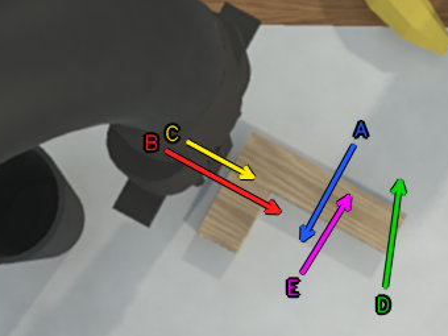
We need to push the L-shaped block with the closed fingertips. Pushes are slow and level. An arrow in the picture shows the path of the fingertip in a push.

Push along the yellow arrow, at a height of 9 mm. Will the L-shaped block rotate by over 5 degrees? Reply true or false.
false
